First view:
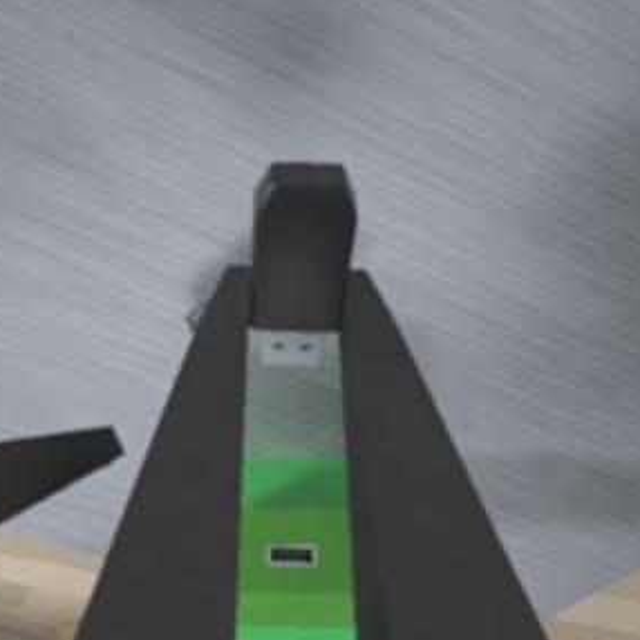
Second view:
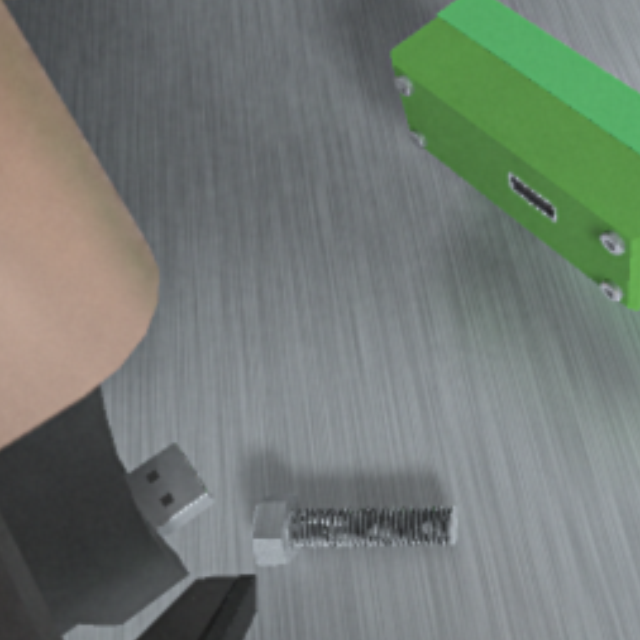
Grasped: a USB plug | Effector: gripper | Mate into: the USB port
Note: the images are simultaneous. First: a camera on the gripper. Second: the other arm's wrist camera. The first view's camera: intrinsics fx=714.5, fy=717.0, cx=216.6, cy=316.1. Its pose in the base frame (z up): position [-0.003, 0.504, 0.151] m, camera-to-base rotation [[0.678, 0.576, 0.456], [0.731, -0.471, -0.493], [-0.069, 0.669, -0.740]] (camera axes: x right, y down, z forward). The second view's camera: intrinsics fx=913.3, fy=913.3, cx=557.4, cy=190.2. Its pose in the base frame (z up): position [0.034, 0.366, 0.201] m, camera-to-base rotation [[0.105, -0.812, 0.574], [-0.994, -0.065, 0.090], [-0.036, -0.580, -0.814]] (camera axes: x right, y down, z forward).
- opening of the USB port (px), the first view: (291, 555)
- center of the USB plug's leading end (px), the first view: (289, 357)
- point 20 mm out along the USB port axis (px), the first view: (289, 515)
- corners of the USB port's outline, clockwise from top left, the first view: (270, 547), (313, 547), (314, 563), (269, 562)
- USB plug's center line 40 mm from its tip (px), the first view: (305, 196)
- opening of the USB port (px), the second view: (532, 197)
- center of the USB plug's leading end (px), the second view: (195, 471)
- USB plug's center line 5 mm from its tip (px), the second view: (168, 490)
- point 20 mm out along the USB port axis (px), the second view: (462, 258)
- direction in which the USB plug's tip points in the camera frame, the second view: [0.75, -0.51, 0.41]
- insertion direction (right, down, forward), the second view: [0.68, -0.61, 0.40]
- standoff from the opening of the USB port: 8.1 cm
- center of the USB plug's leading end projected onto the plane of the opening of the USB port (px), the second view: (524, 185)
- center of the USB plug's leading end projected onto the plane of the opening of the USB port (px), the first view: (299, 562)

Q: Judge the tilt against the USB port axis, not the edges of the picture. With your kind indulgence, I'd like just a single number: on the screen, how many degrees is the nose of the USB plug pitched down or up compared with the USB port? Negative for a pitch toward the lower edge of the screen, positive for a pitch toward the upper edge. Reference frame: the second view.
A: -7°

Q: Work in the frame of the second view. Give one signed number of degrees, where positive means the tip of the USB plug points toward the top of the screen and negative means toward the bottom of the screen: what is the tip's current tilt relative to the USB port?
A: -7

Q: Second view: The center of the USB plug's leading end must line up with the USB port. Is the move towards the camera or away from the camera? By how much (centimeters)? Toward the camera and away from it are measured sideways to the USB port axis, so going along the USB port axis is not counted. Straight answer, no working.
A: away, 0.1 cm

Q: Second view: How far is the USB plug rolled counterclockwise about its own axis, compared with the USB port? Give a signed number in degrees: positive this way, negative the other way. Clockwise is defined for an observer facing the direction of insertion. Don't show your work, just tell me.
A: 0

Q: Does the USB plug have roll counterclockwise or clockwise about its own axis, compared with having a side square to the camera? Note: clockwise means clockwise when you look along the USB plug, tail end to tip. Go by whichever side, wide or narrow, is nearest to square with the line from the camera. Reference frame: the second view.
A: counterclockwise

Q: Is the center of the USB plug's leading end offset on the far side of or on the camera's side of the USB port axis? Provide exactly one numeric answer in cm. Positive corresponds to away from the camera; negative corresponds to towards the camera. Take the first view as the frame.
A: -0.2
